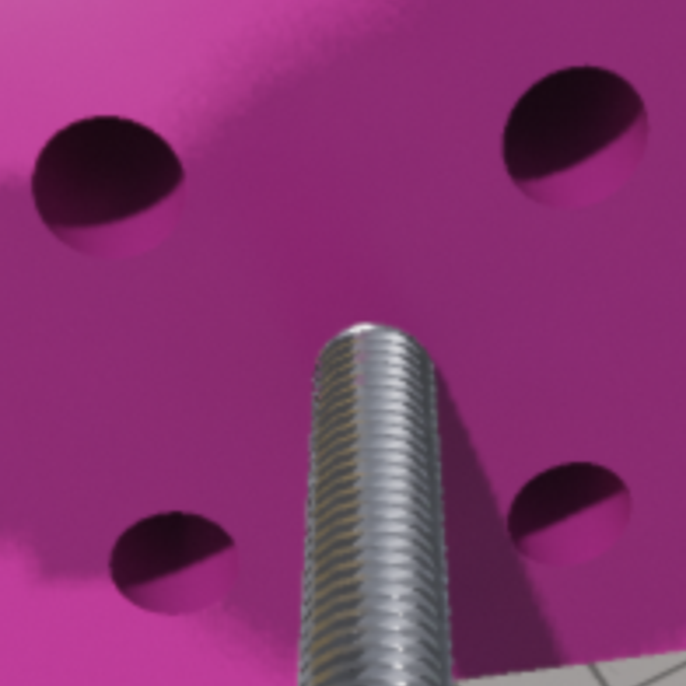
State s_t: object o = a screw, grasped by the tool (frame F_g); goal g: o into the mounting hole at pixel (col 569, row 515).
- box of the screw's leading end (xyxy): [314, 321, 433, 423]
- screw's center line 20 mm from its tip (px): (374, 498)
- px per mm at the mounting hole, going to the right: 9.5
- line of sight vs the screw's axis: 32.6°
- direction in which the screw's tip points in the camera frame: [-0.01, -0.63, 0.77]
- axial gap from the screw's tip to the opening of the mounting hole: 1 mm
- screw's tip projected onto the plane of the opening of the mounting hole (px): (372, 369)
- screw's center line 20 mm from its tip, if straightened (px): (403, 490)
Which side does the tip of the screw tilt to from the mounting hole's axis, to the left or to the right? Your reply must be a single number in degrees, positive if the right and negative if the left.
7.5
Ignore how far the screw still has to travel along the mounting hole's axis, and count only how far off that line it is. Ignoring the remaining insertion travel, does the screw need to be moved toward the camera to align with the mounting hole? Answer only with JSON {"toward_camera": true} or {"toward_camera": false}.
{"toward_camera": false}
